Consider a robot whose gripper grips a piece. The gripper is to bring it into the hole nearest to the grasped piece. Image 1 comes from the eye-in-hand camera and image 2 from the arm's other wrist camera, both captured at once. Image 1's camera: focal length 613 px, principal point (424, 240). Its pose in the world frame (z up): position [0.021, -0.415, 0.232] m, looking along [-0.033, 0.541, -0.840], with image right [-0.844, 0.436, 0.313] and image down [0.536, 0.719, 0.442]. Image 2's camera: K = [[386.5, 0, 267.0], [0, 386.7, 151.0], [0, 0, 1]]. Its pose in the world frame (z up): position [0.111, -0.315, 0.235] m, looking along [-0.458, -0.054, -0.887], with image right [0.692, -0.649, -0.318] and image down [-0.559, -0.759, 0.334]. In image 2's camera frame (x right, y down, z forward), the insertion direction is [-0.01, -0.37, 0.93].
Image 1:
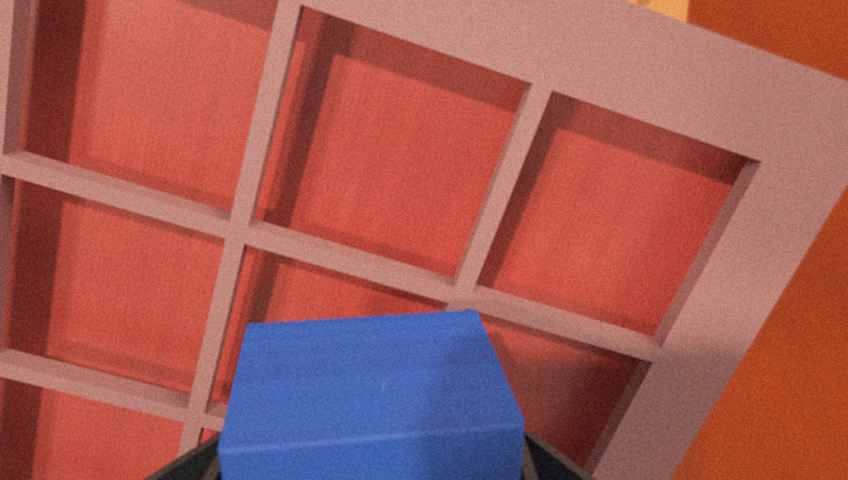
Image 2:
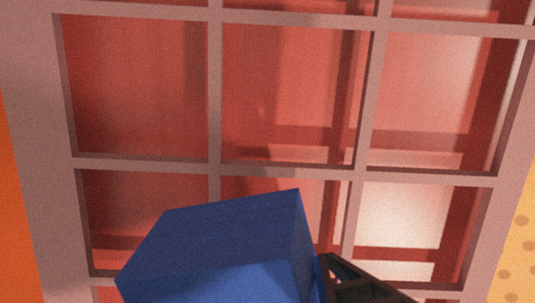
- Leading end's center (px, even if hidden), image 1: (367, 407)
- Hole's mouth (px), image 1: (321, 360)
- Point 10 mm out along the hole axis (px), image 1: (313, 392)
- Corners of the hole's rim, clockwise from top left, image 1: (244, 243), (448, 303), (388, 460), (204, 413)
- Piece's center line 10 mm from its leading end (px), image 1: (371, 447)
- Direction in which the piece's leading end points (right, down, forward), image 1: [-0.14, -0.40, 0.91]
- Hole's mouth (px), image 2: (282, 234)
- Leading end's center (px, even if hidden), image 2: (248, 256)
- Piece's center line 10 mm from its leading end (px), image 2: (241, 281)
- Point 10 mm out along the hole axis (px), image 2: (283, 254)
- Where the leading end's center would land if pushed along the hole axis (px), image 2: (249, 234)
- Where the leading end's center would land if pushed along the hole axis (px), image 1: (372, 371)

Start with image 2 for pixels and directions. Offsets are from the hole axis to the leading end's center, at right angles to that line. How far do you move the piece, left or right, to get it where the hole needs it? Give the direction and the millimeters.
10 mm right

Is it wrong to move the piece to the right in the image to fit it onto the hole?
No

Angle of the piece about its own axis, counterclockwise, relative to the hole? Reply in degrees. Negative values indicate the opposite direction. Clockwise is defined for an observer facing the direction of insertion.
18

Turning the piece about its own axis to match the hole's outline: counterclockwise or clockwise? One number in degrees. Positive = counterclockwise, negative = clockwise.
-18

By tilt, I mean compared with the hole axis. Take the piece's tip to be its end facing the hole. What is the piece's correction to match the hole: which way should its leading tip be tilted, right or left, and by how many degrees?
Left, 8 degrees

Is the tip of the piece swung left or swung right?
It's swung right.

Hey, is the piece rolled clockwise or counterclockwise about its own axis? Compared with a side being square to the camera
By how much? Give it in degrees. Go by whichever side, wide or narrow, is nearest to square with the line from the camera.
29° counterclockwise

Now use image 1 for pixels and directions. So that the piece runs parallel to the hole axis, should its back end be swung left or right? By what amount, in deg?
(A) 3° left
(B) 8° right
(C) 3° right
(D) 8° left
D

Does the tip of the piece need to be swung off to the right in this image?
Yes.
